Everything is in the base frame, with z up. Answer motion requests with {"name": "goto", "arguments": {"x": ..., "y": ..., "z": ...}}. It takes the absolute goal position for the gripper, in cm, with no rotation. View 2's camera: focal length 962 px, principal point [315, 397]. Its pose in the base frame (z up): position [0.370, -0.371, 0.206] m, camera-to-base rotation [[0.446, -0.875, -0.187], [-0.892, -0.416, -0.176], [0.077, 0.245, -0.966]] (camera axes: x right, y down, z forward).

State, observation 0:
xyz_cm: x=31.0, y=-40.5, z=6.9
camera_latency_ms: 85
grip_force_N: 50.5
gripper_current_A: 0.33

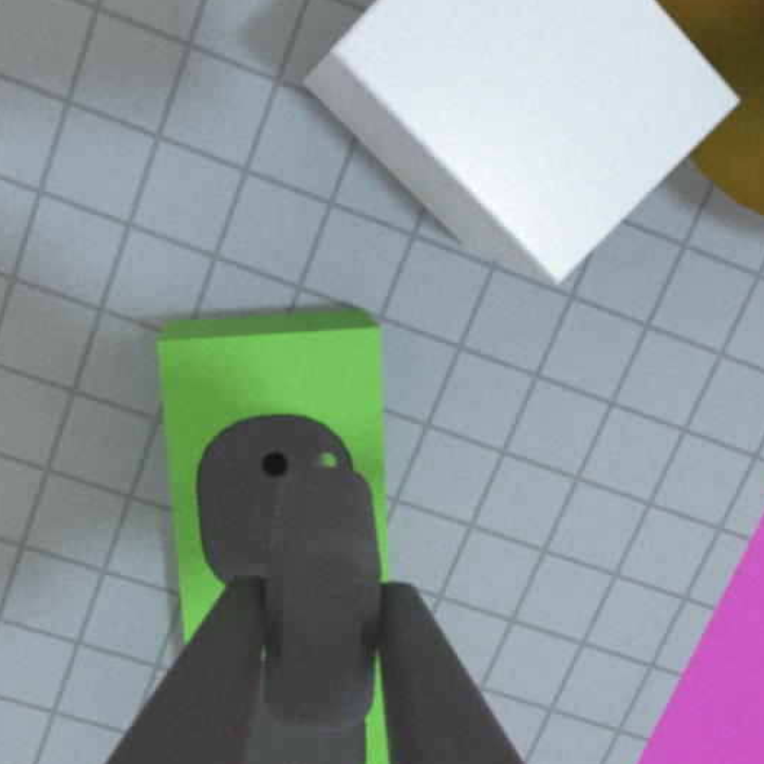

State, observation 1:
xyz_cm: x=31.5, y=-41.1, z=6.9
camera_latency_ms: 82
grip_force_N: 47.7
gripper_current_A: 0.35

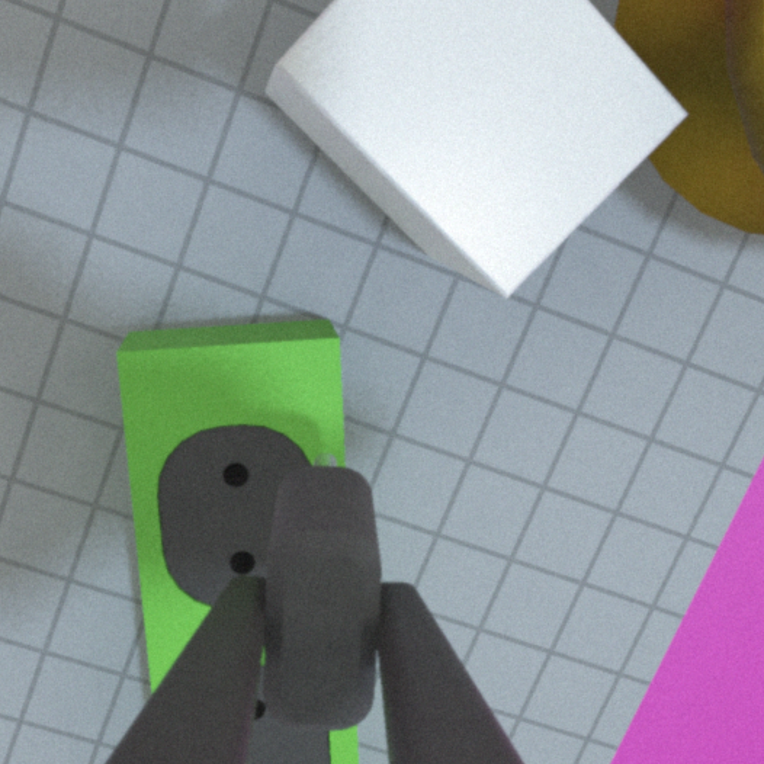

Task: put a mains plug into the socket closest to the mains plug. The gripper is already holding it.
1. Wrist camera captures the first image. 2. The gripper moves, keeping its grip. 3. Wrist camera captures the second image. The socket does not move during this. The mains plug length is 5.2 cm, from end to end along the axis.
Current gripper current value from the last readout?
0.35 A
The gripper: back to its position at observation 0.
{"name": "goto", "arguments": {"x": 31.0, "y": -40.5, "z": 6.9}}
